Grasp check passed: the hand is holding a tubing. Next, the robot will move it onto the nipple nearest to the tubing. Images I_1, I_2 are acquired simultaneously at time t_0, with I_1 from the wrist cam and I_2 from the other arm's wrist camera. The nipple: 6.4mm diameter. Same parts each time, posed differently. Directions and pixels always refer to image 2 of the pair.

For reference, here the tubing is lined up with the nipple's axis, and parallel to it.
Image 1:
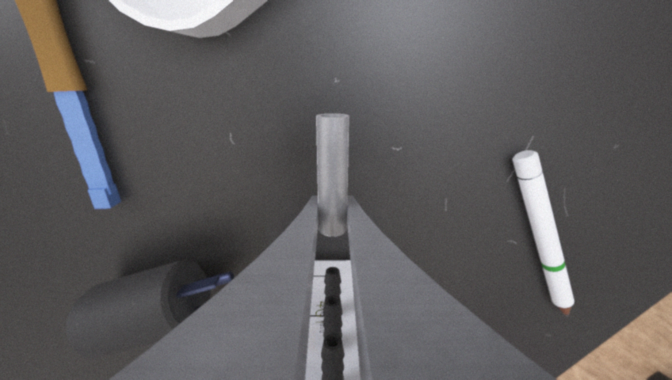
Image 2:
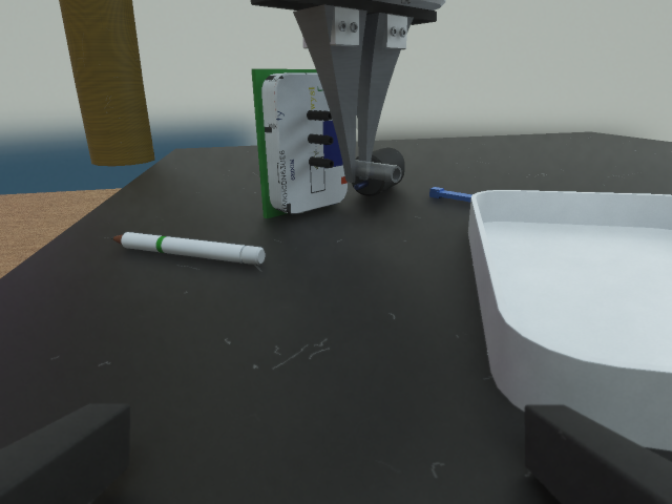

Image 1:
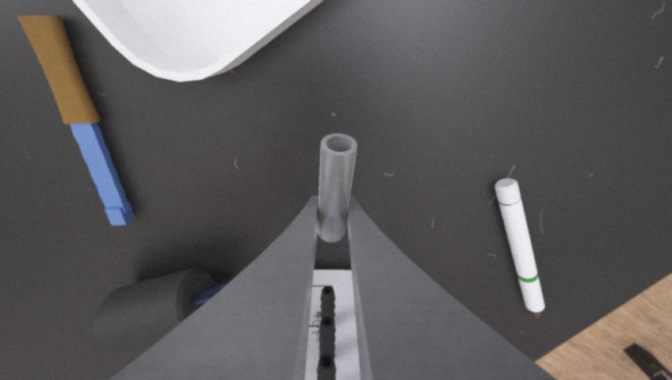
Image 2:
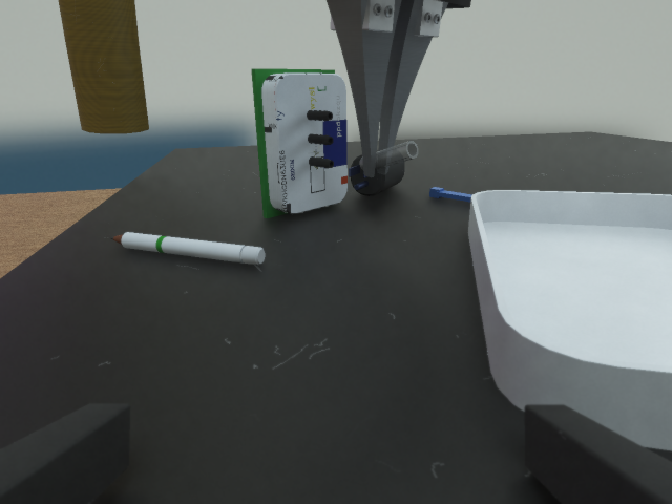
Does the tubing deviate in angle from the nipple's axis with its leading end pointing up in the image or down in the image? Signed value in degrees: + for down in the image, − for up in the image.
17
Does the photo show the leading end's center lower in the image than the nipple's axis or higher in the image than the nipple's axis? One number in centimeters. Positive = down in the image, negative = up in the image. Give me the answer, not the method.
-0.3
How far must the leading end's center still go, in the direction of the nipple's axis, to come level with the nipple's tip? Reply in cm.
3.1 cm

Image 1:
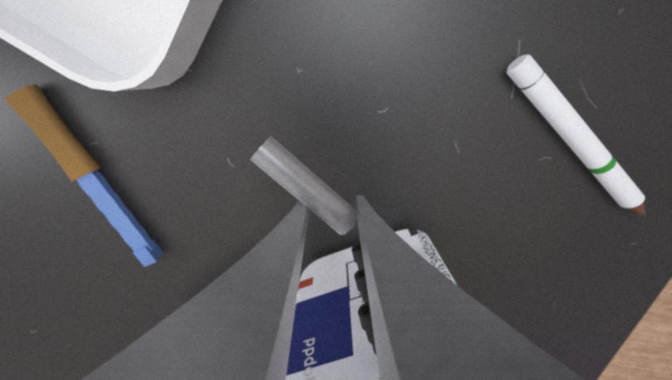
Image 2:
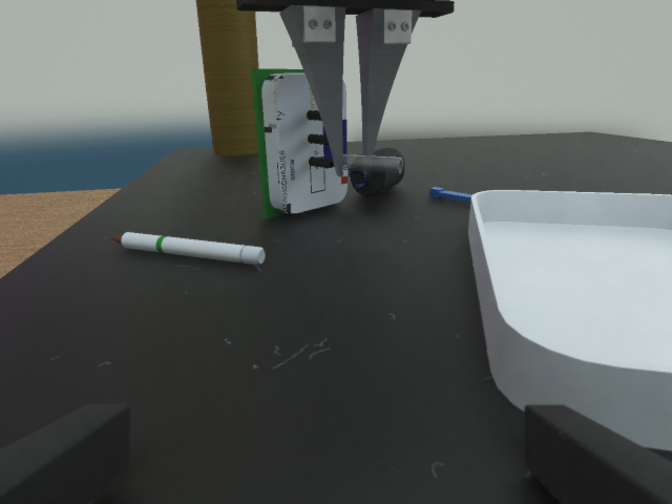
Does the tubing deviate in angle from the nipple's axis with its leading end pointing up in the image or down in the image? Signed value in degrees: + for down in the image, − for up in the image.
5
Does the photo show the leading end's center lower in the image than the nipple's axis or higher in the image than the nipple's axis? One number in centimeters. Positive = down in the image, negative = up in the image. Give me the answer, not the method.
-0.2
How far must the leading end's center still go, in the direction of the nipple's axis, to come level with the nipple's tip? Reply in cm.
1.1 cm

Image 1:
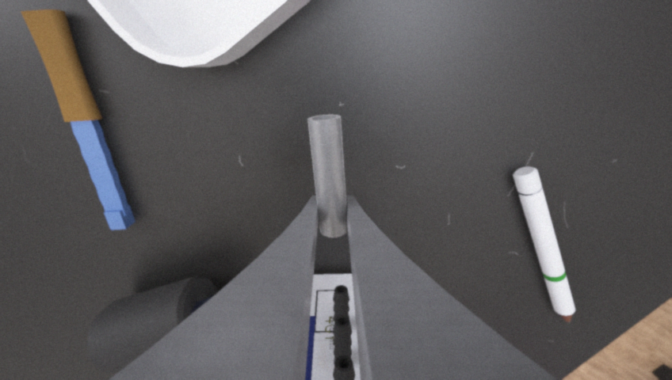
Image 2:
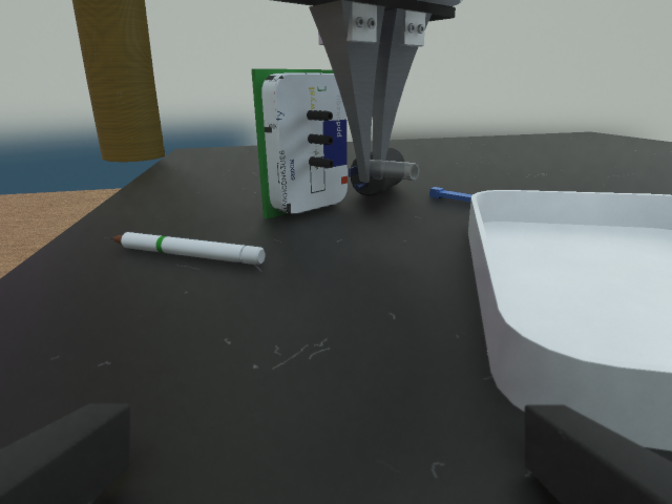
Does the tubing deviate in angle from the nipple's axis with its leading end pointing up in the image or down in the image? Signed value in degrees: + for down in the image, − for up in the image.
2
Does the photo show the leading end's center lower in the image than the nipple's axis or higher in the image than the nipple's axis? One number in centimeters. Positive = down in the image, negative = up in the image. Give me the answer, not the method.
-0.1
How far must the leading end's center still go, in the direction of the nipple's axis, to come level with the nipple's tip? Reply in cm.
2.6 cm
